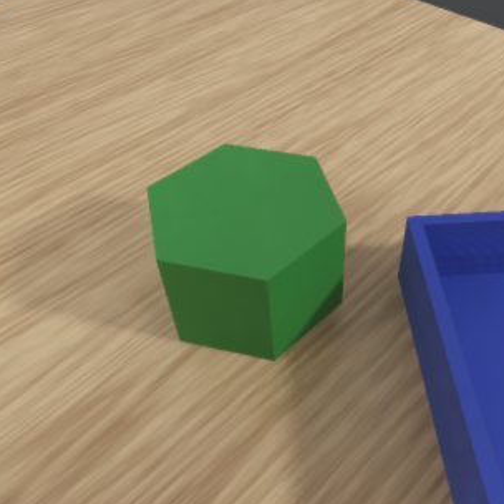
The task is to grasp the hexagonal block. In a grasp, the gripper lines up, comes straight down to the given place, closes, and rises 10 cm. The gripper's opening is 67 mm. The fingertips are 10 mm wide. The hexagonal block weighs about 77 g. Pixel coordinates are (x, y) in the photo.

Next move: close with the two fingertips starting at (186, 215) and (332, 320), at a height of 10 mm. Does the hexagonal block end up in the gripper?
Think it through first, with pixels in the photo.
Way in: clear.
The fingers overlap it by 26 mm from their tips.
Width at the pads: 51 mm
Once gripped, the pads press on it head-on.
Weight: about 77 g
Center of mass: (248, 247), 1 mm horizontally from the middle of where it's gripped
The pads can hold that.
Answer: Yes
